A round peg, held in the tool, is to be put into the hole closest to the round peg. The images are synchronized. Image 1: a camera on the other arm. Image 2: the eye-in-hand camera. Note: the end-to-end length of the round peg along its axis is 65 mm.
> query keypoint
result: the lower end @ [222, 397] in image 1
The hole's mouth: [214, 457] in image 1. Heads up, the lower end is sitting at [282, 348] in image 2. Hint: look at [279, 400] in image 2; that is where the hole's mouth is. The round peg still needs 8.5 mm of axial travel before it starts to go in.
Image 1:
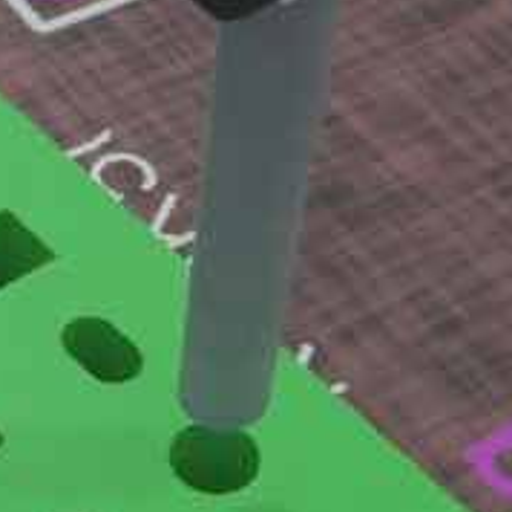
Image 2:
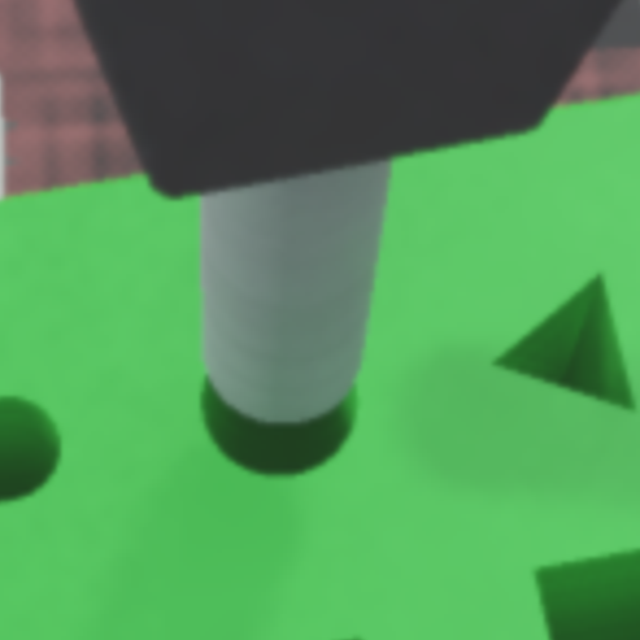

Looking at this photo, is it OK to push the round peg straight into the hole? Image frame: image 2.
Yes. It's lined up and straight, so guide it straight in.
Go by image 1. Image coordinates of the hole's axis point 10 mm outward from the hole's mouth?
[224, 385]
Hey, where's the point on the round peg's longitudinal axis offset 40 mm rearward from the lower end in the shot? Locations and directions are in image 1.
[277, 19]
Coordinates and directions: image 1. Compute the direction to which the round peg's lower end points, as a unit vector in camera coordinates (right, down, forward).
[-0.03, 0.57, 0.82]
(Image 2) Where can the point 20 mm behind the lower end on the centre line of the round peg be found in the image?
[293, 196]
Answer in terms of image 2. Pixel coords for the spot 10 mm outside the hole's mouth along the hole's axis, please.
[283, 337]
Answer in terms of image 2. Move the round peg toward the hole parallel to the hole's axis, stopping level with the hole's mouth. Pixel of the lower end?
[279, 400]
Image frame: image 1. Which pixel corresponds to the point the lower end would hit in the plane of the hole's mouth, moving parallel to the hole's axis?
[214, 457]
